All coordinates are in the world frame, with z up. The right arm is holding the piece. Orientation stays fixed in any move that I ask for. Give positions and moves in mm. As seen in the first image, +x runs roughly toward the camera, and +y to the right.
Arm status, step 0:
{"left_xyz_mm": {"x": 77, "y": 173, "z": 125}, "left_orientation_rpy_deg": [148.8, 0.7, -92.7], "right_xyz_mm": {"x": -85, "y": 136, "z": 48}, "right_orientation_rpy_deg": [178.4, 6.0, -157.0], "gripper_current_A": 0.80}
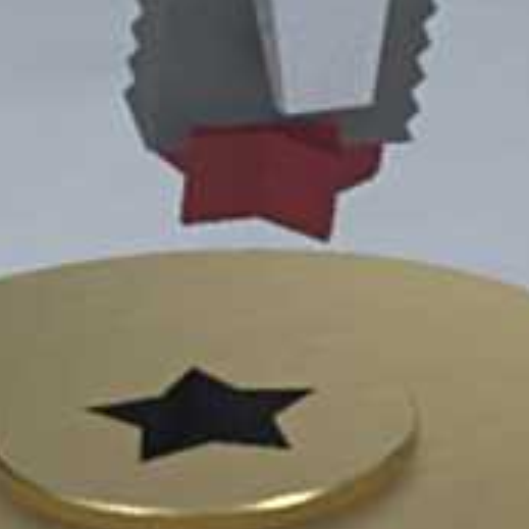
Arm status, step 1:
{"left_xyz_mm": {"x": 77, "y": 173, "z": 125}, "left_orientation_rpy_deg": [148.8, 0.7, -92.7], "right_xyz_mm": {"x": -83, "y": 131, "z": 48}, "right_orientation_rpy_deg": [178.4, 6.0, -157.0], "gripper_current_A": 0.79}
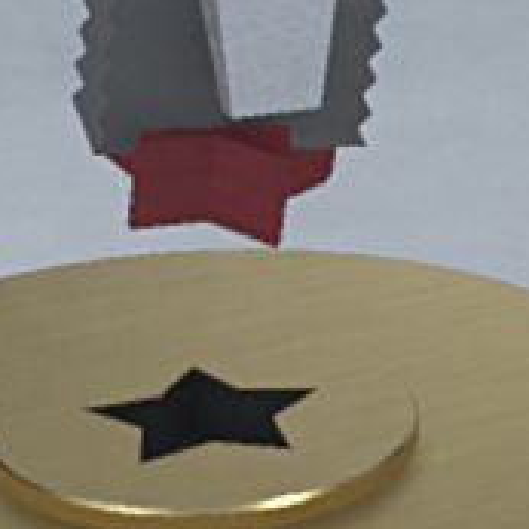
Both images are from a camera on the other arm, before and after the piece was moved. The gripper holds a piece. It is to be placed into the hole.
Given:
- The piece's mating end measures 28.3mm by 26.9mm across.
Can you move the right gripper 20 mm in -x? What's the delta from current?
{"x": -20, "y": 0, "z": 0}

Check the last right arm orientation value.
[178.4, 6.0, -157.0]
